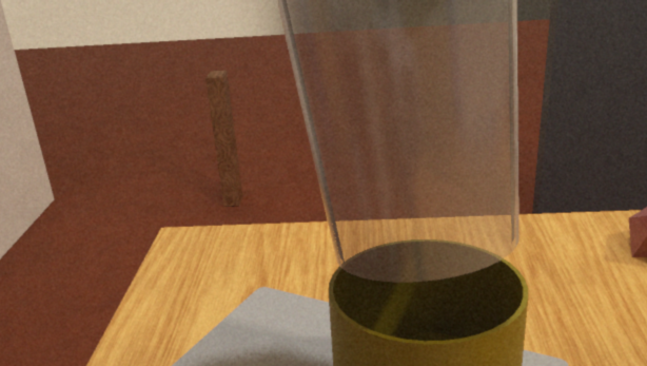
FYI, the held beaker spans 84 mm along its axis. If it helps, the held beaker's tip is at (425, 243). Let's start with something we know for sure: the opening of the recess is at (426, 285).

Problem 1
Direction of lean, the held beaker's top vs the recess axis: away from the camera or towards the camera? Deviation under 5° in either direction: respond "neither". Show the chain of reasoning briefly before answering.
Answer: If it were straight, the held beaker would be seen about 62° from end-on
It's seen about 69° from end-on
Its top leans 69 - 62 = 7° away from the camera, so its tip points towards the camera
Answer: Away
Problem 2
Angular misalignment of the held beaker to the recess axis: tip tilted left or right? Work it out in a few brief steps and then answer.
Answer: Tip at (425, 243)
50 mm back along its center line: (402, 51)
If it were straight, that would be at (427, 53)
The difference has a component of 25.4 px left
At about 4.27 px/mm, that's 25.4 / 4.27 = 5.9 mm
Its top leans asin(5.9 / 50) = 7° that way, so its tip points right
Answer: Right
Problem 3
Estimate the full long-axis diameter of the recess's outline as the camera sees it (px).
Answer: 190
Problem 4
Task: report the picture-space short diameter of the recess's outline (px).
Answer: 99
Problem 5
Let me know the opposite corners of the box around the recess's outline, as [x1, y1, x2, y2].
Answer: [333, 241, 522, 340]
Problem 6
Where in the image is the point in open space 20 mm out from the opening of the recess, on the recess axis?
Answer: (426, 219)
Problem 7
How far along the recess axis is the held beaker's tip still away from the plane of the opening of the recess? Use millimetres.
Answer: 12.5 mm
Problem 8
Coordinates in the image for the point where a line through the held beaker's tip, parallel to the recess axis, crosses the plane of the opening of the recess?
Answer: (424, 284)
